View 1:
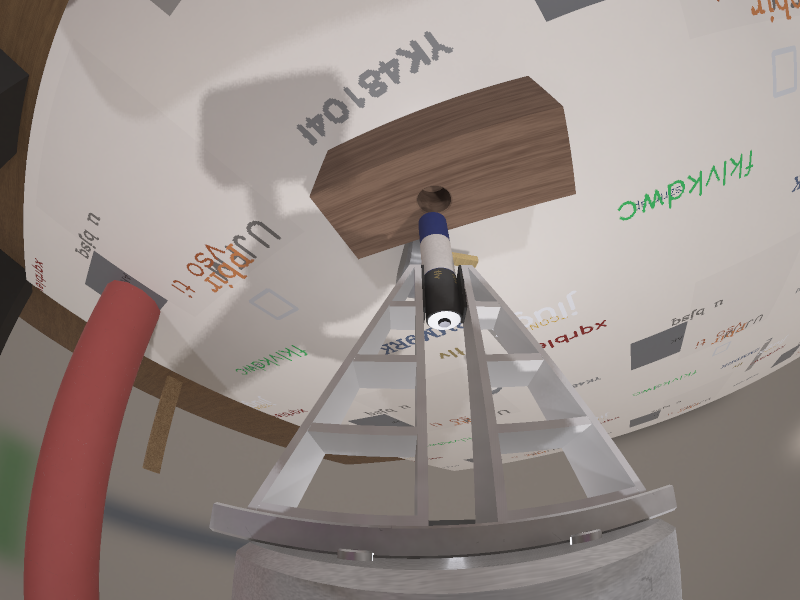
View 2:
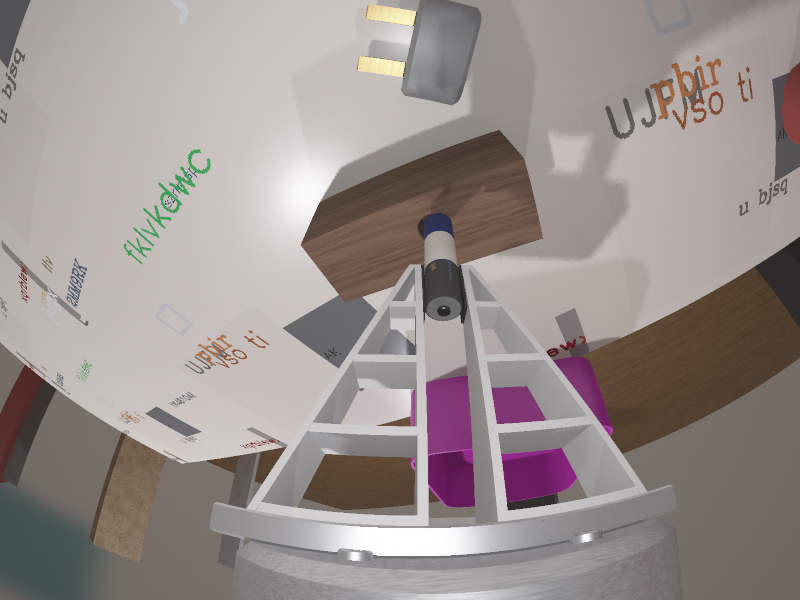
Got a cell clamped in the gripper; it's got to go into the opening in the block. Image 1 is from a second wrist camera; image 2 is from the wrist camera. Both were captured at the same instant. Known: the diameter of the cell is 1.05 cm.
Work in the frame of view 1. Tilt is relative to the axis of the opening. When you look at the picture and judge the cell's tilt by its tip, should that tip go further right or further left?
The tip should go further right.
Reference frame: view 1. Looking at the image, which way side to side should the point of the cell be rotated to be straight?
Right
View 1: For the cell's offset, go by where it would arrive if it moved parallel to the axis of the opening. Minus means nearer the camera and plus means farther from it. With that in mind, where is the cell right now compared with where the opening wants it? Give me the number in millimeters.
+5.4 mm
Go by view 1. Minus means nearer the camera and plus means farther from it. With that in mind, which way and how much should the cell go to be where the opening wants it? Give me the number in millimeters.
-5.4 mm
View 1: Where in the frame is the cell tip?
(432, 222)
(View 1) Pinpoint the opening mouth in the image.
(434, 200)
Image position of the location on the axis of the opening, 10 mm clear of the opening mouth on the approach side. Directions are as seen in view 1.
(435, 216)
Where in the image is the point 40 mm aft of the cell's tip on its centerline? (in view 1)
(443, 309)
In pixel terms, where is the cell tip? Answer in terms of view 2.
(438, 224)
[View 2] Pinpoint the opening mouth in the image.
(434, 228)
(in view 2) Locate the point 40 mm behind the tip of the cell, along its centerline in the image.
(443, 299)
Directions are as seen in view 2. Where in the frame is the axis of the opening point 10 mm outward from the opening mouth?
(435, 242)
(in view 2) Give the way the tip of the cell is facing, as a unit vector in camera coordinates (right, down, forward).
[0.06, -0.71, 0.70]
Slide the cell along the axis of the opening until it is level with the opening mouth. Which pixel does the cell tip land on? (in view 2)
(436, 216)
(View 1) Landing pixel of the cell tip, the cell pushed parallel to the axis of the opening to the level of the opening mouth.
(431, 212)
